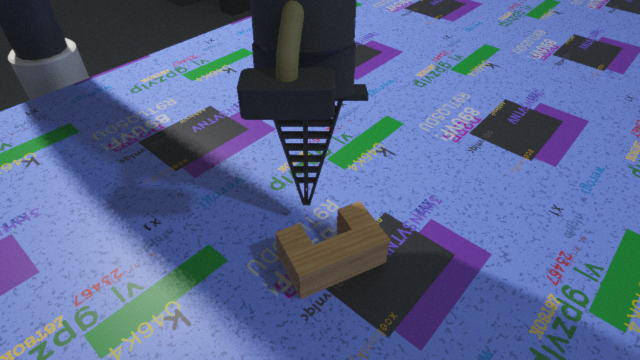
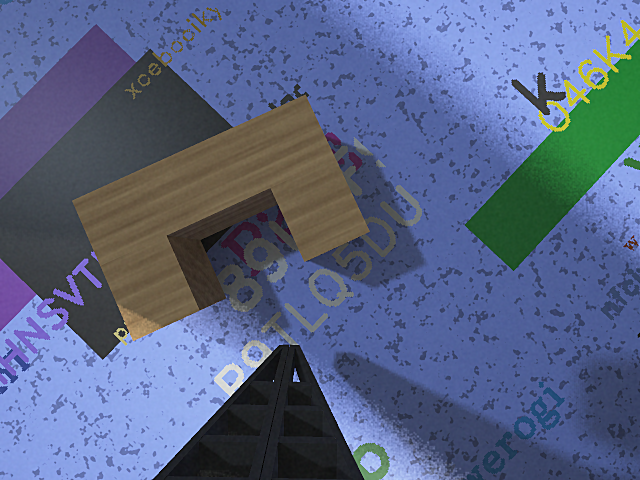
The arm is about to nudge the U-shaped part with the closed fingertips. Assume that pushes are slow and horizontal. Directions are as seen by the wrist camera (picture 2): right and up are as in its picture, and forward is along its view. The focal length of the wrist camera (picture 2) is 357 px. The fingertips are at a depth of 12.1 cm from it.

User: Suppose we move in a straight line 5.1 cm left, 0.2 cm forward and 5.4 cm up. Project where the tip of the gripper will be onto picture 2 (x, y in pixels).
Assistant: (142, 196)

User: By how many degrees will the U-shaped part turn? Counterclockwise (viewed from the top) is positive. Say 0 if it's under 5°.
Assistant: -30

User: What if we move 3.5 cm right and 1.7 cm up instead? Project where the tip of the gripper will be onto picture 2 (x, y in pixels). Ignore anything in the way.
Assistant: (394, 305)

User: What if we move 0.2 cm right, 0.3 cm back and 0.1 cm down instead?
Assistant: (295, 359)
